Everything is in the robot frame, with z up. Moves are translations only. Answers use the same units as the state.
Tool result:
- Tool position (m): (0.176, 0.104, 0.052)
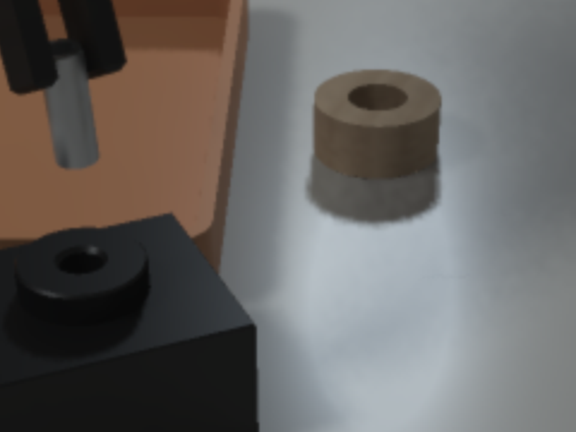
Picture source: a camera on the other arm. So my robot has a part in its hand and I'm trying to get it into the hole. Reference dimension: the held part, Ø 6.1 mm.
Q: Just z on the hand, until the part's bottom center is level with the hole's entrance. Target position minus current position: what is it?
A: (0.000, 0.000, -0.015)
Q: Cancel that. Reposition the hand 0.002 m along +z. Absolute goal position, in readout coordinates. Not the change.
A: (0.176, 0.104, 0.054)
